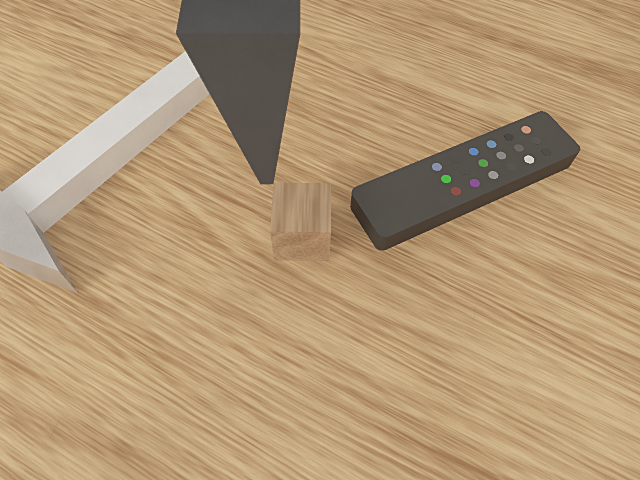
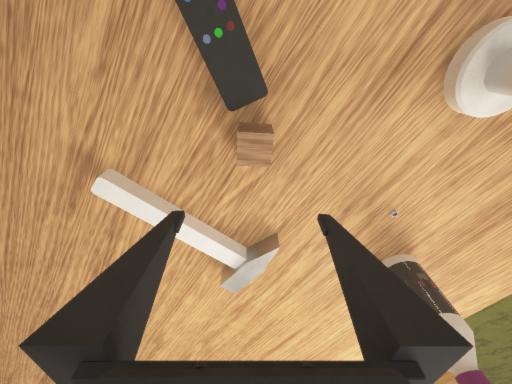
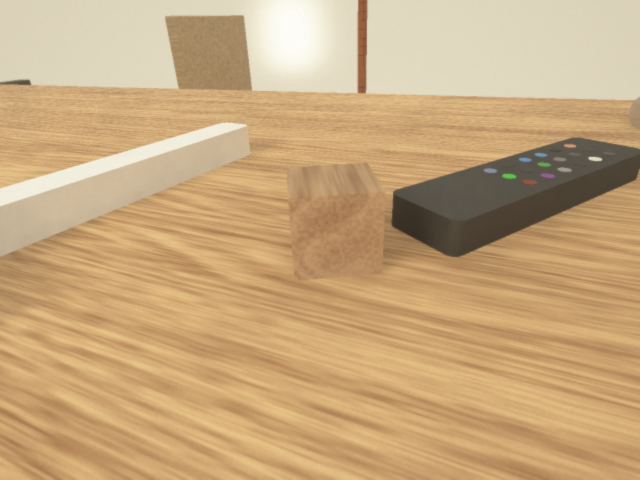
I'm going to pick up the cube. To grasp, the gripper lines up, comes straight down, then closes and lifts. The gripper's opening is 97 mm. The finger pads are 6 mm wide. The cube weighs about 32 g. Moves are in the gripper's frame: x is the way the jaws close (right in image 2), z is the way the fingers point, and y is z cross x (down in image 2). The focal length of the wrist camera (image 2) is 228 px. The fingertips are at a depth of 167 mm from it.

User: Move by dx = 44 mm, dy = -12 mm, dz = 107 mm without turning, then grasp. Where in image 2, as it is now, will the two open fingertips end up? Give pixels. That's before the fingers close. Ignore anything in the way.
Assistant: [247, 146] and [334, 149]

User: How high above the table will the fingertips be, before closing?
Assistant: 25 mm

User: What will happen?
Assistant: A finger hits the cube on the way in.

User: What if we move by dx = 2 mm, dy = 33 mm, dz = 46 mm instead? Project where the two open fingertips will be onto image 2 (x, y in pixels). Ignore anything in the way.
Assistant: [202, 212] and [301, 214]

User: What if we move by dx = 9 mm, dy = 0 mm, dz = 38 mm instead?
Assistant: [206, 187] and [317, 190]

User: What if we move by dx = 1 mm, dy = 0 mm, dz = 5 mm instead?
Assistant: [188, 209] and [316, 212]

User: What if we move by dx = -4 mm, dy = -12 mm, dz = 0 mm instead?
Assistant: [177, 198] and [315, 202]
